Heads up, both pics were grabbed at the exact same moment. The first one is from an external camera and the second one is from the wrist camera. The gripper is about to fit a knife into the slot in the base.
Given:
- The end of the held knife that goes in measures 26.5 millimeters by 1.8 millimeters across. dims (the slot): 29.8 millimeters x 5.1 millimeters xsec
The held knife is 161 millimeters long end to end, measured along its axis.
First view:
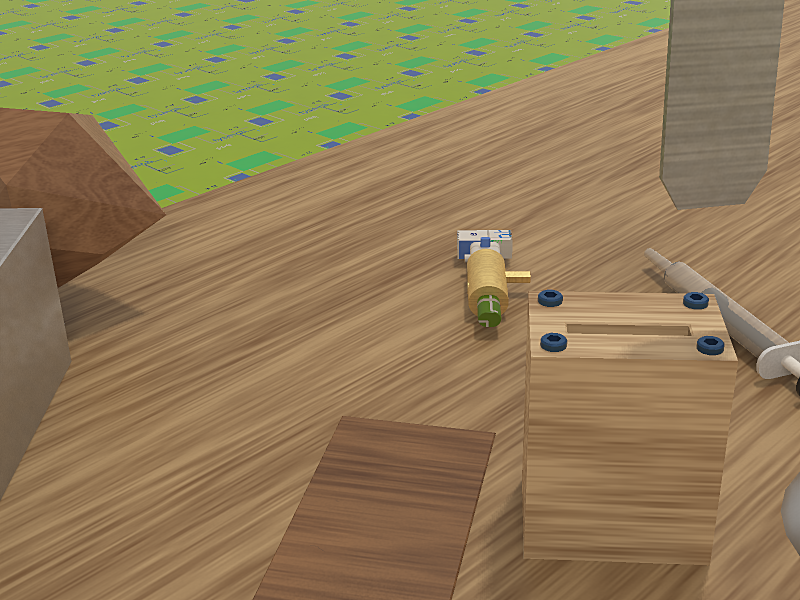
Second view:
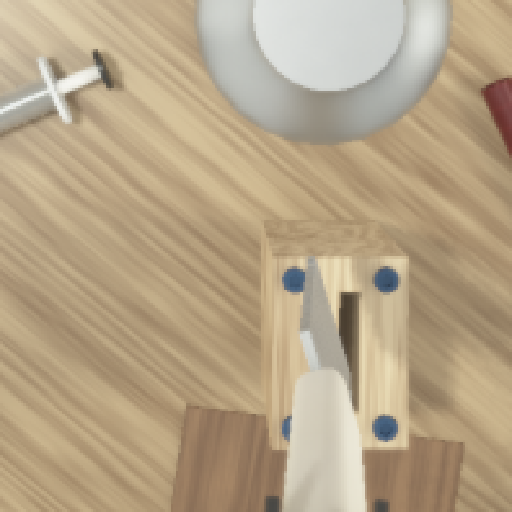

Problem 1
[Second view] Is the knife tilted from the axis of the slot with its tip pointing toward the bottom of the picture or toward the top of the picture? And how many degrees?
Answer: Up, 0.5°
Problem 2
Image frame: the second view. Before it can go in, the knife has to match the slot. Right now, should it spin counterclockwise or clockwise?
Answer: clockwise
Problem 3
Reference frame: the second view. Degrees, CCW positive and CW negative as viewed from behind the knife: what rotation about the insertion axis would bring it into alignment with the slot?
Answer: -16.9°
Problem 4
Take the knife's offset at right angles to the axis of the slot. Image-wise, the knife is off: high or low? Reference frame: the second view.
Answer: High
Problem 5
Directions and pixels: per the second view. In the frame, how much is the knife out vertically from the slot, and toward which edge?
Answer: 18.1 mm, toward the top edge
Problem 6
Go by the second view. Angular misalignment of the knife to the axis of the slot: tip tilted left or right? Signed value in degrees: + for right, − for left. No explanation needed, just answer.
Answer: +5.9
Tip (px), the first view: (710, 206)
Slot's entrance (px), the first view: (628, 328)
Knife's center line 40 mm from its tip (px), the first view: (725, 35)
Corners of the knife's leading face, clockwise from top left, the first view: (676, 208), (742, 202), (744, 203), (678, 210)
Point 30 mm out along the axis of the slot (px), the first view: (637, 216)
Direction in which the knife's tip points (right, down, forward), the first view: [0.02, 0.93, 0.38]
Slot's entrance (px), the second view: (349, 352)
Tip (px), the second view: (328, 306)
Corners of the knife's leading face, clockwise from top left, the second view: (315, 270), (319, 269), (341, 343), (337, 344)
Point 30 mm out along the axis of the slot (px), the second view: (365, 388)
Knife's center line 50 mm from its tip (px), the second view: (328, 372)
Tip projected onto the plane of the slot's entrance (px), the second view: (316, 280)
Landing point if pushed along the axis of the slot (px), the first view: (698, 313)
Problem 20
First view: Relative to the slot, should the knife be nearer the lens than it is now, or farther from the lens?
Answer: Nearer
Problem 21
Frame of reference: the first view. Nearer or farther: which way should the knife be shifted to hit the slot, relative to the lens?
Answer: Nearer
